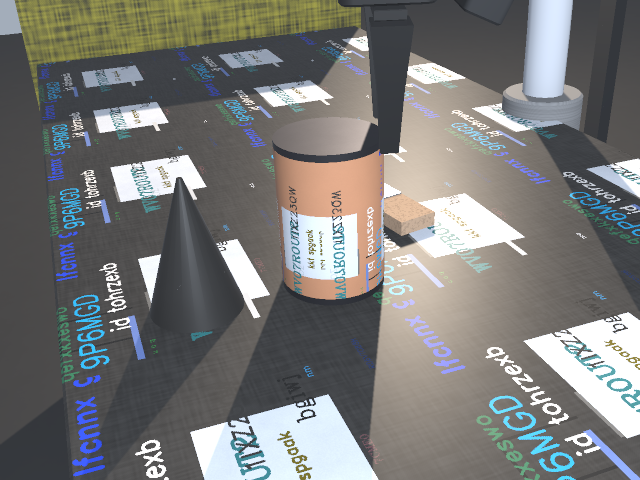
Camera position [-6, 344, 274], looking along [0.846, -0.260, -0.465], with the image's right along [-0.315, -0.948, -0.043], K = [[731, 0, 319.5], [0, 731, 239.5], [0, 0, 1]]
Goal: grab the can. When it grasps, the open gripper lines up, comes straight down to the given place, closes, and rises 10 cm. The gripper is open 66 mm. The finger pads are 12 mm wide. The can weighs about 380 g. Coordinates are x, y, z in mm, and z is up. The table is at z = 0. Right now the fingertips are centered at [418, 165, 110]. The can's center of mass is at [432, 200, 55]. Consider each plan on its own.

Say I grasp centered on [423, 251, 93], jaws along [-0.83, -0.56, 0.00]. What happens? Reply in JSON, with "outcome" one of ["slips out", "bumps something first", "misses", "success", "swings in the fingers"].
{"outcome": "misses"}

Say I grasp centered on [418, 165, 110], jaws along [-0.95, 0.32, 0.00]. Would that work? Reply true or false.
false

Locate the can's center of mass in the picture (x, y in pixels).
[330, 210]
